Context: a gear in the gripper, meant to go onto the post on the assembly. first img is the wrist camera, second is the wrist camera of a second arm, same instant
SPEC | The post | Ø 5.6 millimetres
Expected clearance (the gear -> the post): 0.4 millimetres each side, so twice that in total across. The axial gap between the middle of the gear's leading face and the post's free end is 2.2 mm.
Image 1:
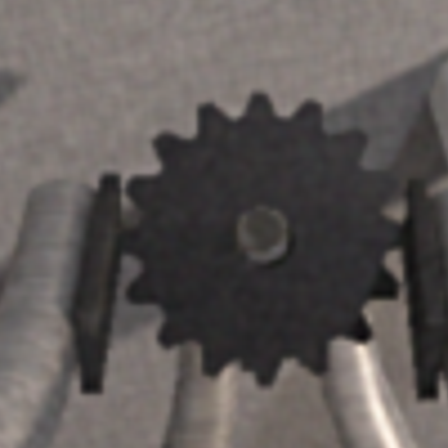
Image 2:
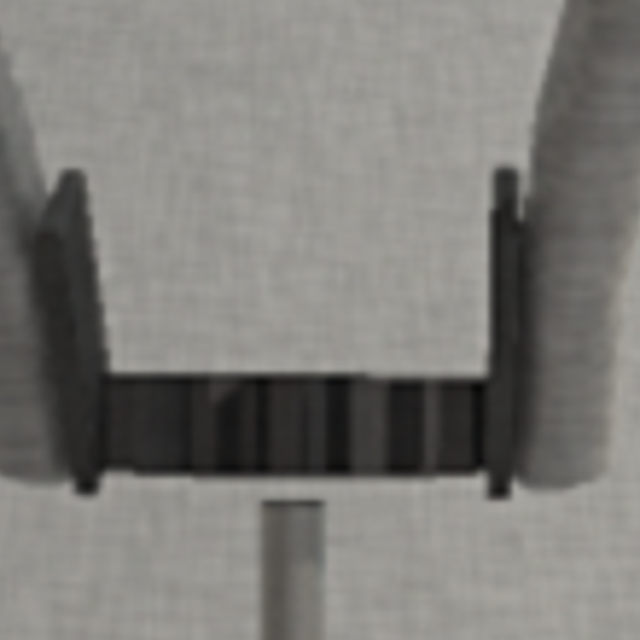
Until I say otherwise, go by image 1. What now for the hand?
It's lined up and straight, so guide it straight on.
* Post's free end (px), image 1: (262, 230)
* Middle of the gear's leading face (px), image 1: (262, 232)
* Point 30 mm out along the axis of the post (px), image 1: (262, 259)
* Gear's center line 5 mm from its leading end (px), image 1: (262, 236)
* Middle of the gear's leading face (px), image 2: (293, 471)
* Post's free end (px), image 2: (292, 499)
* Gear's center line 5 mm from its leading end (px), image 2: (293, 409)
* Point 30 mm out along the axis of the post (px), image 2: (295, 118)
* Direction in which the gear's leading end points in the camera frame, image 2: [-0.01, 0.99, 0.16]
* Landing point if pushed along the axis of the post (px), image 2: (292, 499)
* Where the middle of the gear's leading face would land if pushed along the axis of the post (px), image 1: (262, 230)
